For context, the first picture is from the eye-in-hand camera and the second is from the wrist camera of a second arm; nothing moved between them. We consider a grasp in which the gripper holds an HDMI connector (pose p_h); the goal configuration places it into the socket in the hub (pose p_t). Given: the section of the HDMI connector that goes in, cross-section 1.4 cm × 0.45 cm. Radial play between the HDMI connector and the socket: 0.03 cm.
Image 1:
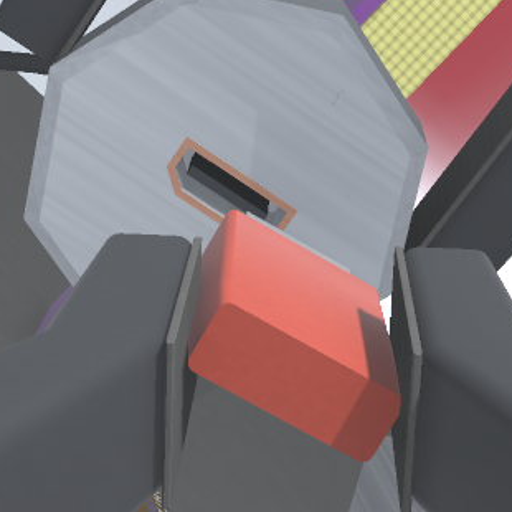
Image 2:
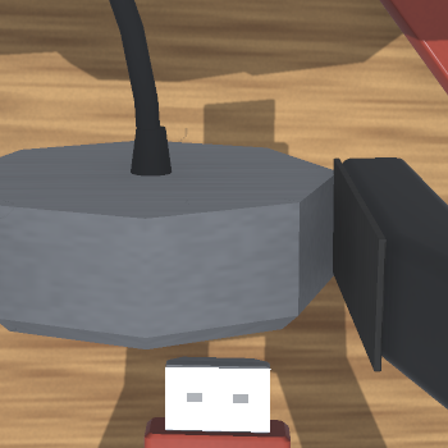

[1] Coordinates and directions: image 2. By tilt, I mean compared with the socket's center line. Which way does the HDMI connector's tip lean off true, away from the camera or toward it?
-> Away
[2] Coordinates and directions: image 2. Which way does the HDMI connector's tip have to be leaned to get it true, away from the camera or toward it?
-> Toward
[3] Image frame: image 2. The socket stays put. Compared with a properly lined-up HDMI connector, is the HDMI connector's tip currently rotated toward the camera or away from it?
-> The tip is rotated 4° away from the camera.
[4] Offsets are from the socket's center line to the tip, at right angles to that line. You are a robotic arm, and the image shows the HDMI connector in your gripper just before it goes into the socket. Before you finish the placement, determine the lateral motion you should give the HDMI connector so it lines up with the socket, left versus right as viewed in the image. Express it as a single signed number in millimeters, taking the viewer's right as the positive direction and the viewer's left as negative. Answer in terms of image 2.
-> -8.9 mm
